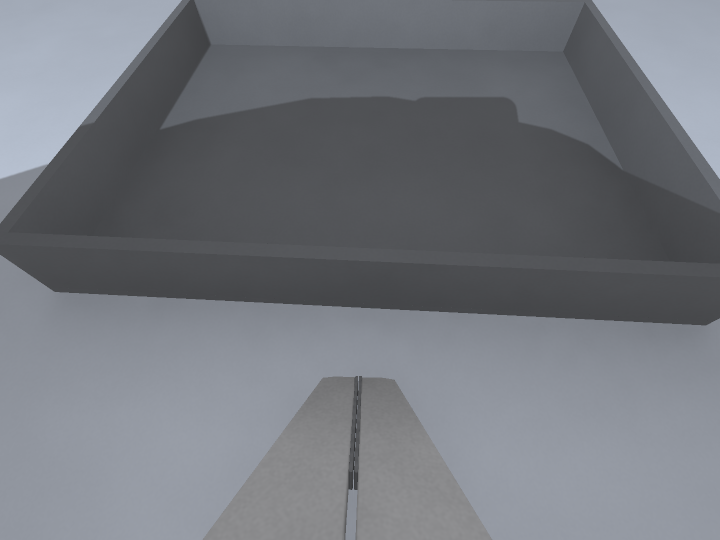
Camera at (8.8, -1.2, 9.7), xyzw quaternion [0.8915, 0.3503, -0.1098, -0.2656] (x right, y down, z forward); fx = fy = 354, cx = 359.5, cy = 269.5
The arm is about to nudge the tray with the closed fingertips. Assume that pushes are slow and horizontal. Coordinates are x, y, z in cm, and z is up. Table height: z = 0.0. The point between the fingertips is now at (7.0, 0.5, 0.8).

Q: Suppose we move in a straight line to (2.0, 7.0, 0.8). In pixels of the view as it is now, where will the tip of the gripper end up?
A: (379, 163)

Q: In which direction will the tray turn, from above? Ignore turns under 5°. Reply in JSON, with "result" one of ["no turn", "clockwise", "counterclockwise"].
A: {"result": "no turn"}

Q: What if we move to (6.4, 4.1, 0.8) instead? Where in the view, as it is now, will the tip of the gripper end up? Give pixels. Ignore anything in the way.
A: (425, 278)

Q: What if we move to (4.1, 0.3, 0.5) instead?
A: (278, 323)
